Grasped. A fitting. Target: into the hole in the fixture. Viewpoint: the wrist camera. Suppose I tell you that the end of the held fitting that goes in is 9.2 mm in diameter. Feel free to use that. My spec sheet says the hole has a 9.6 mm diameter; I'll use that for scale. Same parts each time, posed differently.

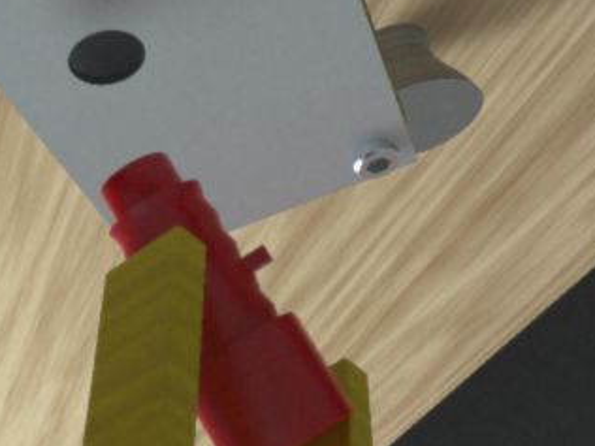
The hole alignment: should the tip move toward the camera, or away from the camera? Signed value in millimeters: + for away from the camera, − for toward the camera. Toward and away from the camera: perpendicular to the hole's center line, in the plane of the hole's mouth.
-3.8
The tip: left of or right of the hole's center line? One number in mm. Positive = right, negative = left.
0.2
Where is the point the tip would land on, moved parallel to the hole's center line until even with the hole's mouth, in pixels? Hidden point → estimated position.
(113, 78)

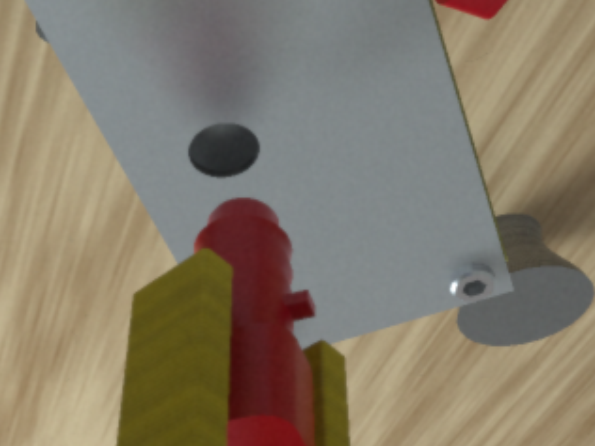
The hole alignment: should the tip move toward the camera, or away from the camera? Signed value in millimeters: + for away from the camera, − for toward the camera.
-1.8
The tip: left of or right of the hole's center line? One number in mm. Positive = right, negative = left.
1.3
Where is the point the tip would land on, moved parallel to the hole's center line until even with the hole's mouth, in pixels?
(235, 159)

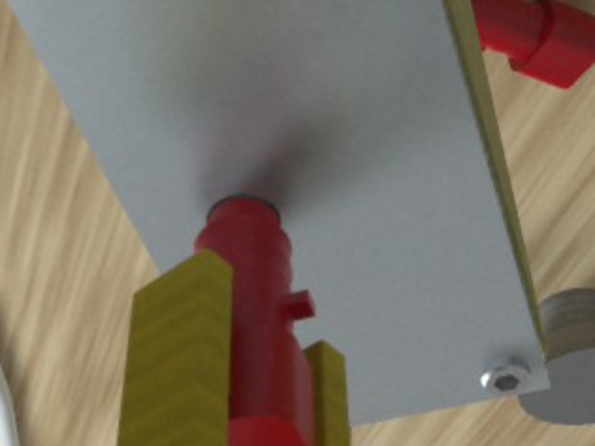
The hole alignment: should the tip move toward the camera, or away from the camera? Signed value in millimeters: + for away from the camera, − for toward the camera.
0.0
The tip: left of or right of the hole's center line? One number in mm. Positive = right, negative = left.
0.0
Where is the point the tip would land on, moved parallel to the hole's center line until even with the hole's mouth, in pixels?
(243, 222)

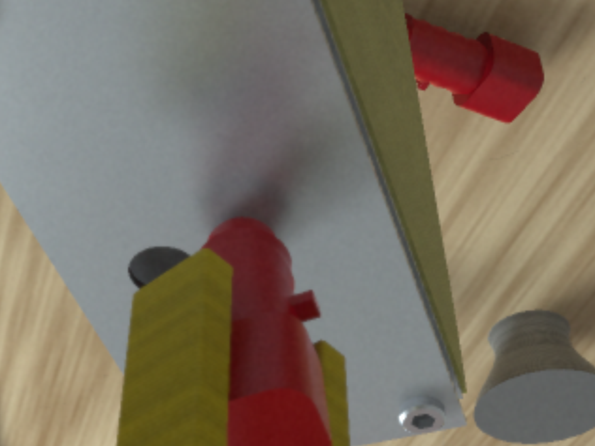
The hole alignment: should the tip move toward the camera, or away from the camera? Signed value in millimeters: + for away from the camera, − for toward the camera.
6.6
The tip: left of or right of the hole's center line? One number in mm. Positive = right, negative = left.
10.0
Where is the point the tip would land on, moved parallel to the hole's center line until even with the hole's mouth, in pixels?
(241, 240)

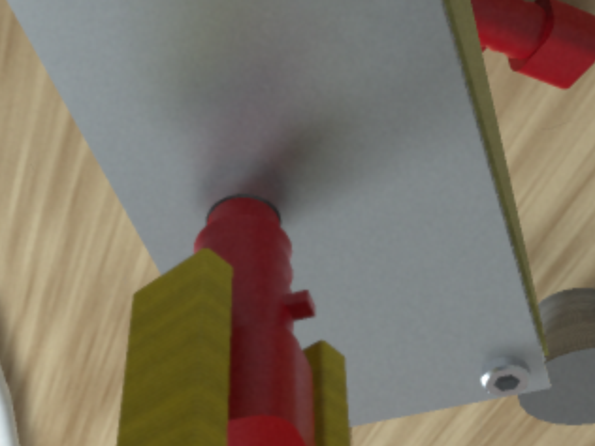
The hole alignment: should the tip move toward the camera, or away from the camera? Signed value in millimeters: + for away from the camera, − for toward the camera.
0.0
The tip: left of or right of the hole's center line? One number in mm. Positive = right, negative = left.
0.0
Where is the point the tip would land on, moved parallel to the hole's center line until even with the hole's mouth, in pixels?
(243, 222)

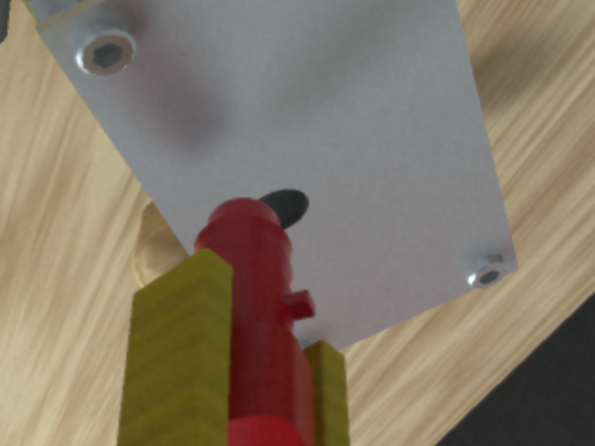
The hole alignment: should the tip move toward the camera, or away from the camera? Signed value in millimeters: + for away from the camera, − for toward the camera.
12.0
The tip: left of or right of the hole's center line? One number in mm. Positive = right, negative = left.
-4.6
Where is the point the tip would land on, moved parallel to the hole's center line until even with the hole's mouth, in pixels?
(224, 177)

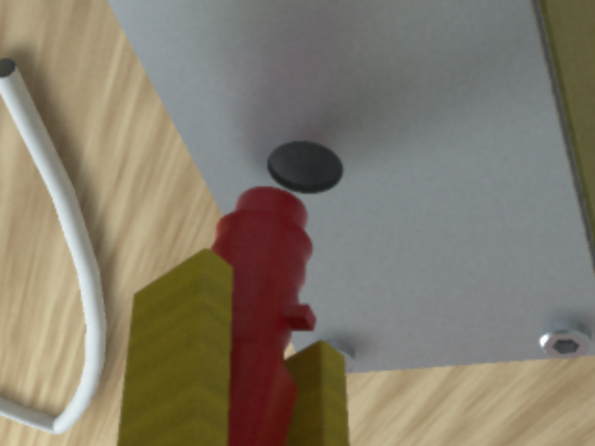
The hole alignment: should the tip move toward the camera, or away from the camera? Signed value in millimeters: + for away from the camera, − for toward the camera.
-3.3
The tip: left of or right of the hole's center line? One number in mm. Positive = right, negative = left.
-3.1
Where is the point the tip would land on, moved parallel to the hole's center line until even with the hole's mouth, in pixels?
(277, 181)

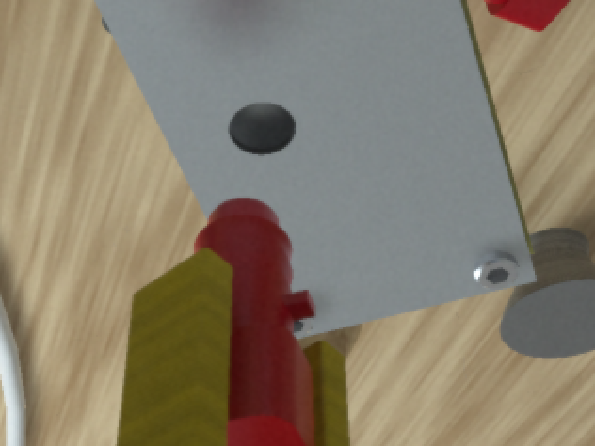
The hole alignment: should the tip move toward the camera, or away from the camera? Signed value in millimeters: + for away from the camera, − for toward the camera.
3.3
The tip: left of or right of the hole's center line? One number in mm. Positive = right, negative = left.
-3.0
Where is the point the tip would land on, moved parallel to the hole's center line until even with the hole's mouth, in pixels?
(240, 111)
